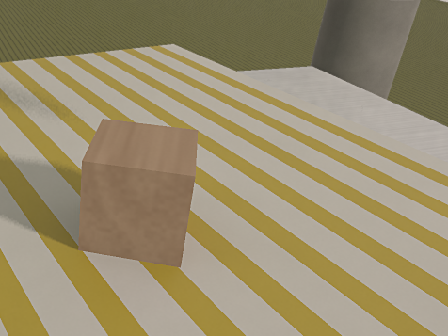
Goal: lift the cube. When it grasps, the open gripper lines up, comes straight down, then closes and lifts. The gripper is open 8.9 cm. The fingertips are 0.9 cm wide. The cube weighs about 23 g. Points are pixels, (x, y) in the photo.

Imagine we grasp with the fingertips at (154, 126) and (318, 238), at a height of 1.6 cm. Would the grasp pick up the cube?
No.
